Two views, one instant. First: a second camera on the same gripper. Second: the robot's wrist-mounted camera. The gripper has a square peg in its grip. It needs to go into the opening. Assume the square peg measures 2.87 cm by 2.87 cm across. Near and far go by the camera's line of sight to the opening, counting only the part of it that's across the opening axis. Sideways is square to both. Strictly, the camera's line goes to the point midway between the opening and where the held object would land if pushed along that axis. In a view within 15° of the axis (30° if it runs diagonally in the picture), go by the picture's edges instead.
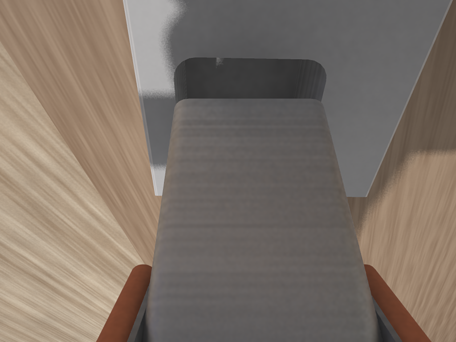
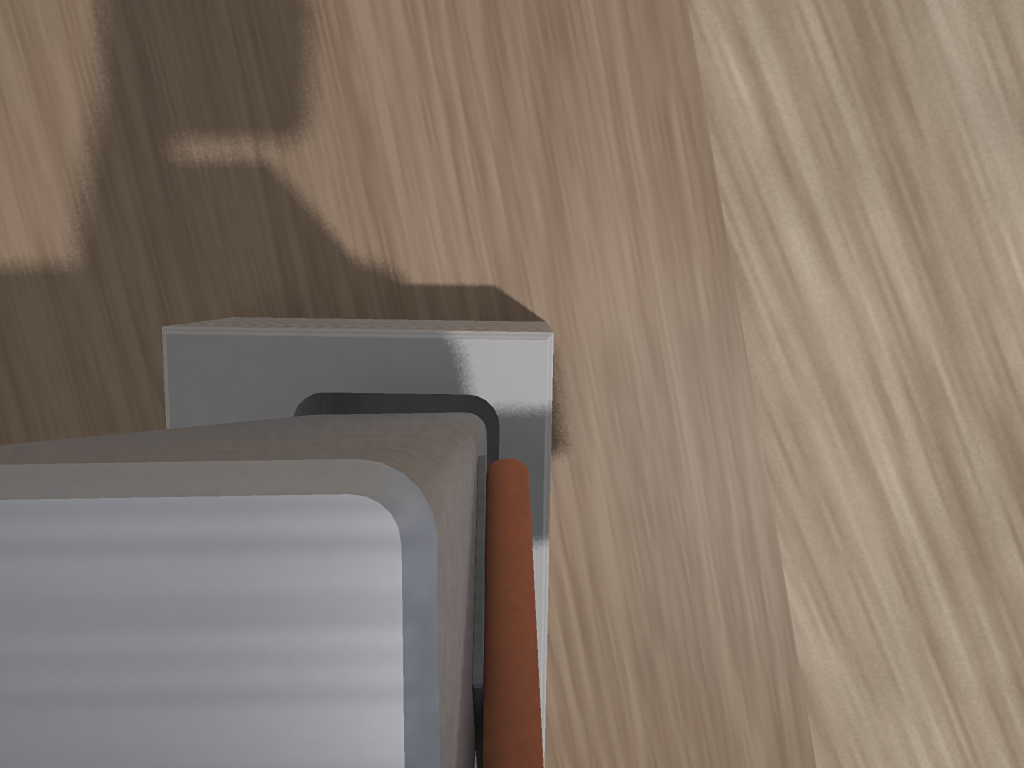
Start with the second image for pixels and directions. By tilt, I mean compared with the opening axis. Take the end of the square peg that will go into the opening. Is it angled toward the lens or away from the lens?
Away from the lens

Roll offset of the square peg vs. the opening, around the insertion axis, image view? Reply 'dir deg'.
ccw 2

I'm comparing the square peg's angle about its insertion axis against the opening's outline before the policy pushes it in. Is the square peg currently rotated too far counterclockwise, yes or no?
Yes.

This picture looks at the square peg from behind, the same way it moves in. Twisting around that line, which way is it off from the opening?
Counterclockwise.
